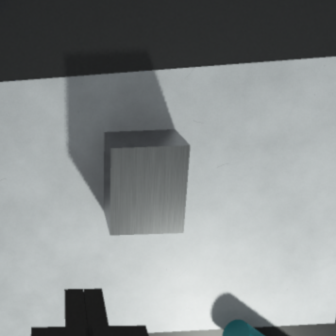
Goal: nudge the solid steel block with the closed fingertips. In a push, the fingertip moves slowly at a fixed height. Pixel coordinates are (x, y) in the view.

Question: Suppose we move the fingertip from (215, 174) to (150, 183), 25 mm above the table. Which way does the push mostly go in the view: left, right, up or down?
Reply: left

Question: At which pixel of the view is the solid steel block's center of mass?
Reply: (143, 181)

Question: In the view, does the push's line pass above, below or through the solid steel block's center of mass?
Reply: Through it

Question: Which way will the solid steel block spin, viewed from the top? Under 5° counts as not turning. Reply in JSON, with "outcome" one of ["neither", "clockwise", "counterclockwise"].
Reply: {"outcome": "neither"}
